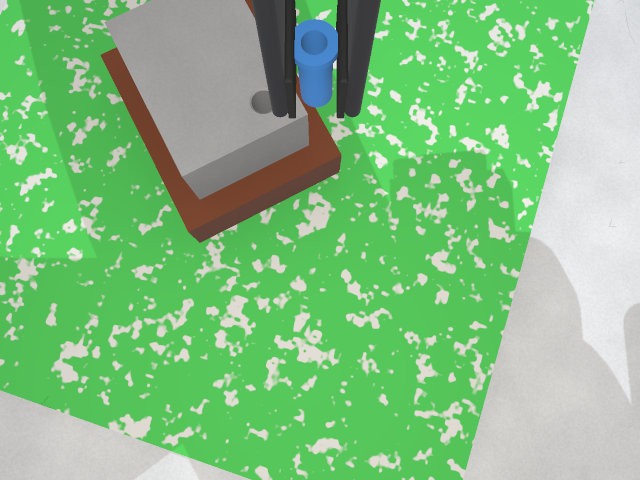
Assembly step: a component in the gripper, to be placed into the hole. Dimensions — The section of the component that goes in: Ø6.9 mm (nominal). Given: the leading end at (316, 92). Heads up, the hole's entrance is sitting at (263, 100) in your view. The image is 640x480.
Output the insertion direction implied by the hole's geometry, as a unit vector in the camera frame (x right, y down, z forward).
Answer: [0.00, 0.18, 0.98]
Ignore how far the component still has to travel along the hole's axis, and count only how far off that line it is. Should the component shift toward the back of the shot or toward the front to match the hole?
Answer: Toward the back
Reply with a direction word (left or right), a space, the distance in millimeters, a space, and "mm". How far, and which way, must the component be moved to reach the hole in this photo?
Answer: left 13.5 mm
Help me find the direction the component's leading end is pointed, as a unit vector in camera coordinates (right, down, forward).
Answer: [0.02, 0.18, 0.98]
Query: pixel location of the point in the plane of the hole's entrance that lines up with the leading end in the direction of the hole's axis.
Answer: (316, 155)
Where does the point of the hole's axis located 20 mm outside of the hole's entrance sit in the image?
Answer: (256, 68)
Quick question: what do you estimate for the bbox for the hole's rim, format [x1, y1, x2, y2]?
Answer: [251, 89, 275, 112]
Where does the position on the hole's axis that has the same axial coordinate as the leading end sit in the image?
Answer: (246, 22)
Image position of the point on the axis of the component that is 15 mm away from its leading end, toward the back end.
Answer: (314, 58)
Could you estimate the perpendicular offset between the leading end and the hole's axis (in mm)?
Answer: 23.0
